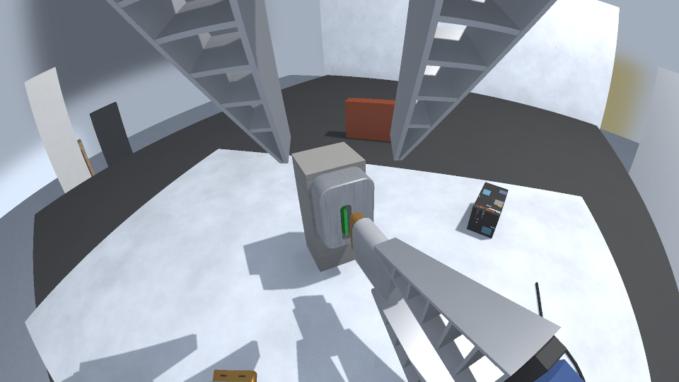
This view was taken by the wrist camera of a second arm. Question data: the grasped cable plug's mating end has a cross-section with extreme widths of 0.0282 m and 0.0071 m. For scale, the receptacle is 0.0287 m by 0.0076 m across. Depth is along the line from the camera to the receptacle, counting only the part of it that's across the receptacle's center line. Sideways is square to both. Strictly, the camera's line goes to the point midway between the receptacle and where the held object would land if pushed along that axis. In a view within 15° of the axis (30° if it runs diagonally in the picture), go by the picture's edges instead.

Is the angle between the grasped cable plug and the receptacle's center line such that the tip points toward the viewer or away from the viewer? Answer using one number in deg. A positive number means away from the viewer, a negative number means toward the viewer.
1.1

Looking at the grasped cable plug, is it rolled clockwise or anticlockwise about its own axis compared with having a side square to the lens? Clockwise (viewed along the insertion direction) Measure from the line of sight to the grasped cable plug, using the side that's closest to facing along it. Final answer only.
Clockwise

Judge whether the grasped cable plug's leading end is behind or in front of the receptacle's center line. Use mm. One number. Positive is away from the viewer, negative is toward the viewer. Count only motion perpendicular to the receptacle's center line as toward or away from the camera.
-3.6

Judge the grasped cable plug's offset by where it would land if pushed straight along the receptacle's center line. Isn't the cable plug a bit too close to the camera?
Yes

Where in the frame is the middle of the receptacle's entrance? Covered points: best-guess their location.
(346, 223)

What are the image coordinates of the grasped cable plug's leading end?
(355, 231)

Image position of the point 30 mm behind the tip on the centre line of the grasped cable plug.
(380, 263)

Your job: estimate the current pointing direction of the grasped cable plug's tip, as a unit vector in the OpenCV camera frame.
[-0.41, -0.47, 0.79]

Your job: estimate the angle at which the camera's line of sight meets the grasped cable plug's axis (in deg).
46.3°

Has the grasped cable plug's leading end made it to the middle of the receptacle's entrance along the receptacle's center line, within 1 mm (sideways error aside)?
No

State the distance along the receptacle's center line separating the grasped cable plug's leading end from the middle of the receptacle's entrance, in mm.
13.7 mm

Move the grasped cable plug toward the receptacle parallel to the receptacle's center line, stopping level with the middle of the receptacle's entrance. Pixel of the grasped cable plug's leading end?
(346, 218)

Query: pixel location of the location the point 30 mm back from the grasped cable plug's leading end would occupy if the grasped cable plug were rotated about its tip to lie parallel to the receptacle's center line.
(380, 264)
